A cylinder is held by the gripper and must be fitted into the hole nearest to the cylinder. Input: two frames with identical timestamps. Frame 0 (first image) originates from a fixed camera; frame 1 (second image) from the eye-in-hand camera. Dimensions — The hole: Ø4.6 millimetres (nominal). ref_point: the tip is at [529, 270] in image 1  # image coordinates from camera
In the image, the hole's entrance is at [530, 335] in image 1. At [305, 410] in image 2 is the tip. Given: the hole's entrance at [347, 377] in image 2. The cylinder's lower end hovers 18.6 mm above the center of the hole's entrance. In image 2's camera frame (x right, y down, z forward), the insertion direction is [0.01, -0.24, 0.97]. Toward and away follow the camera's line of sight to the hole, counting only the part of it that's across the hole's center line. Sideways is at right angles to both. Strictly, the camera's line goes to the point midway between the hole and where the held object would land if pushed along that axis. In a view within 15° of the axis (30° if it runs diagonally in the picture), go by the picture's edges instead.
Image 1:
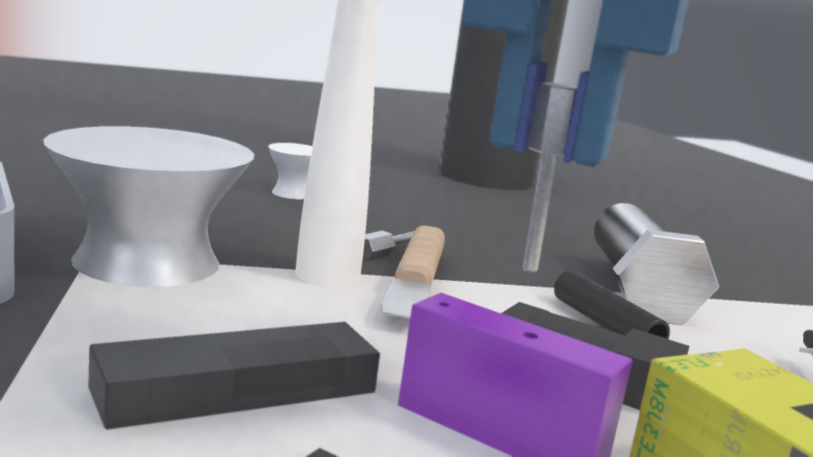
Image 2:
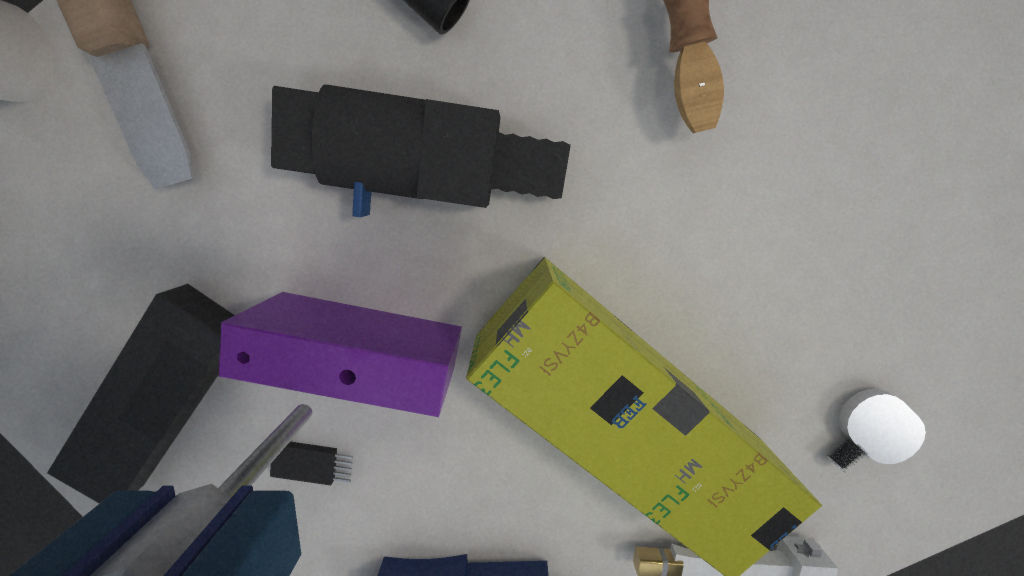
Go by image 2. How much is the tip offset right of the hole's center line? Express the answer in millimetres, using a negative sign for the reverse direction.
-2.6

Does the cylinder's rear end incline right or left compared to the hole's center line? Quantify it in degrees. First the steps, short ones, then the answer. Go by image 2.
Tip at [305, 410]
30 mm back along its center line: [226, 496]
If it were straight, that would be at [228, 496]
The difference has a component of 1.8 px left
At about 5.81 px/mm, that's 1.8 / 5.81 = 0.3 mm
Its rear end leans asin(0.3 / 30) = 1° that way, so its tip points right
So: 1° left
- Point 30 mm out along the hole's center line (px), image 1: [549, 234]
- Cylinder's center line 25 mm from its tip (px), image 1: [544, 183]
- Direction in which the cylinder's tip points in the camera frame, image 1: [-0.11, 0.95, 0.28]
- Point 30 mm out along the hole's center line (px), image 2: [297, 437]
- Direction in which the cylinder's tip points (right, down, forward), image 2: [0.02, -0.24, 0.97]
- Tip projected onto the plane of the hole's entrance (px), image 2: [334, 377]
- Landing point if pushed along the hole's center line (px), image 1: [518, 332]
